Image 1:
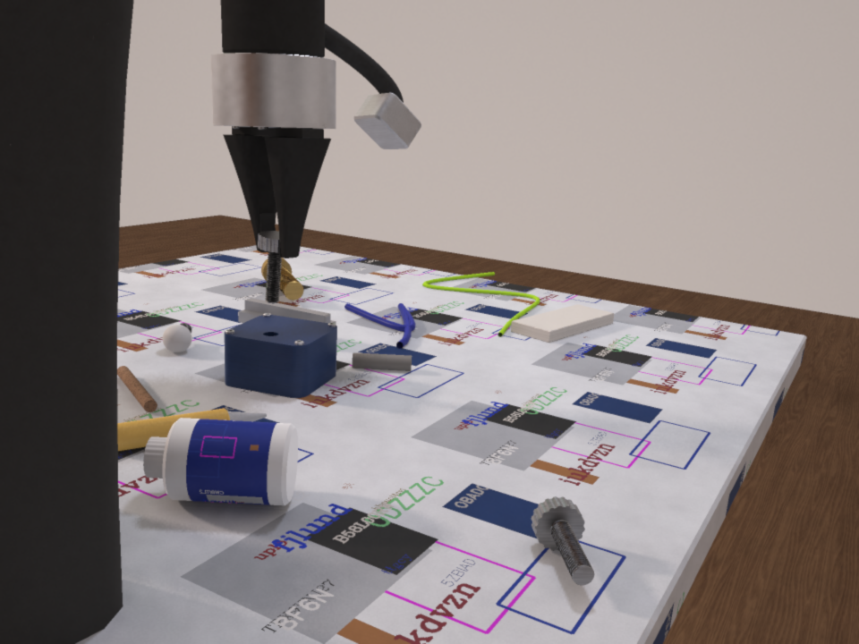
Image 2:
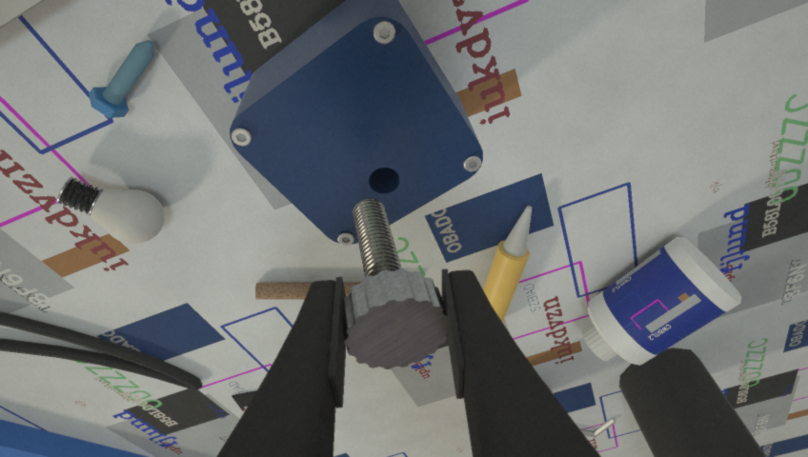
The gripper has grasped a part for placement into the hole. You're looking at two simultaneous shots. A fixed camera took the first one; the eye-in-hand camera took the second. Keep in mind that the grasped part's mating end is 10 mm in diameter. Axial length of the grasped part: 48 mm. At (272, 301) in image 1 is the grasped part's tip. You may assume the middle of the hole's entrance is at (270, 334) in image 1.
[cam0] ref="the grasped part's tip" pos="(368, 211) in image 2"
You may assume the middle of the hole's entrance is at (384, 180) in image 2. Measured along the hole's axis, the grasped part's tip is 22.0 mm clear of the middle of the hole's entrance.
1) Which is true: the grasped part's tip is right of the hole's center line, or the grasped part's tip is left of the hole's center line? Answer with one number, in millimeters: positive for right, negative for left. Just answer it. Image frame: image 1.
0.7
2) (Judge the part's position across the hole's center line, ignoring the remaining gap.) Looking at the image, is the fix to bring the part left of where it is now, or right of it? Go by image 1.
The fix is to bring it left.
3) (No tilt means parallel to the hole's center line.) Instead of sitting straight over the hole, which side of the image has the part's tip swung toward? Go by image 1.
Left
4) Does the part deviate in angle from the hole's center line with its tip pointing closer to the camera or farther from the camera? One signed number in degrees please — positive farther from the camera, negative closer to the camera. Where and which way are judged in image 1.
5
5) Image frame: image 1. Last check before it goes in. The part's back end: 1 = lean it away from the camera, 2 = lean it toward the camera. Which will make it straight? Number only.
1
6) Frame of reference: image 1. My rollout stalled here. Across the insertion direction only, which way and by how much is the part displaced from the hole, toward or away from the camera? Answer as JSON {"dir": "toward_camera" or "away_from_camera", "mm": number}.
{"dir": "away_from_camera", "mm": 7.0}
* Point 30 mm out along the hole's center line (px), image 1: (271, 292)
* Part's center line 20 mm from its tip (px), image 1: (273, 274)
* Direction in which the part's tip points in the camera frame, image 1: [-0.13, 0.93, 0.34]
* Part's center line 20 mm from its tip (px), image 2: (379, 254)
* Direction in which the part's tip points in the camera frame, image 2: [-0.19, -0.61, 0.77]
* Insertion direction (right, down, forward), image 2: [-0.09, -0.63, 0.77]
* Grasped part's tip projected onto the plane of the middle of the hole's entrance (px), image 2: (366, 172)
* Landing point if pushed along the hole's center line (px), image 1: (271, 331)
